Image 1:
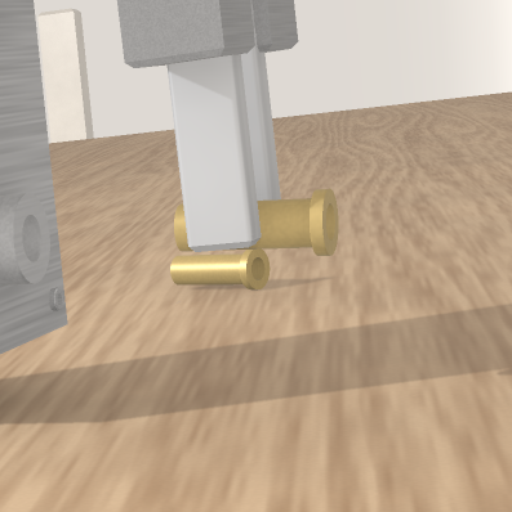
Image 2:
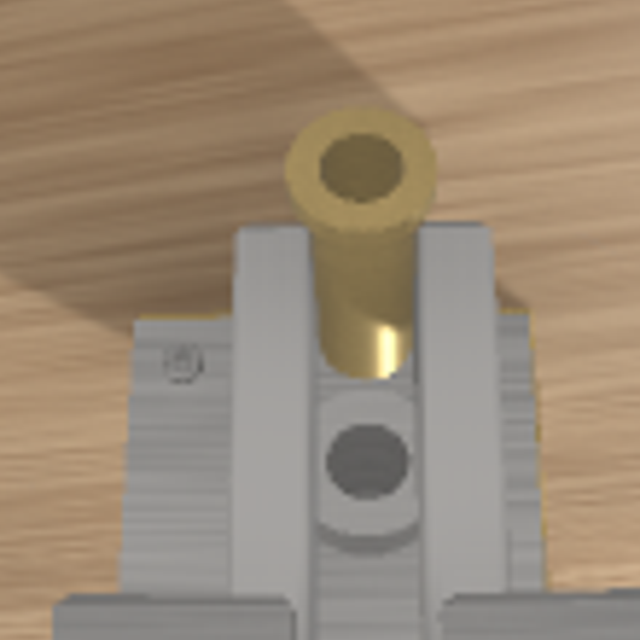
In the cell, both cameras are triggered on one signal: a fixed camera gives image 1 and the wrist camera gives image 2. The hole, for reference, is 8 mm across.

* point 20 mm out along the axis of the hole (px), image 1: (145, 229)
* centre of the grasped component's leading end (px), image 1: (181, 227)
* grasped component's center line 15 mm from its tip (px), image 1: (274, 224)
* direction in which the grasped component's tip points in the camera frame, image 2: [0.01, 0.51, 0.86]
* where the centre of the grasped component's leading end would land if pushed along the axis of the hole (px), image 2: (367, 460)
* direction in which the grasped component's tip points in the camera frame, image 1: [-0.88, 0.00, 0.47]
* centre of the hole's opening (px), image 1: (32, 238)
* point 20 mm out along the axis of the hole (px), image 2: (366, 371)
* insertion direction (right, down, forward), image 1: [-0.88, 0.04, 0.48]
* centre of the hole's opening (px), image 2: (367, 461)
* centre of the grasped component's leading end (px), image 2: (365, 337)
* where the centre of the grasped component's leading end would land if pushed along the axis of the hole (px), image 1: (32, 238)
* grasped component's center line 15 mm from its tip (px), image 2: (363, 237)
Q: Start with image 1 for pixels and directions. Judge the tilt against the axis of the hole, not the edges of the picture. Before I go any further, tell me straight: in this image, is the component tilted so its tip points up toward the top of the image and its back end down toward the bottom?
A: Yes
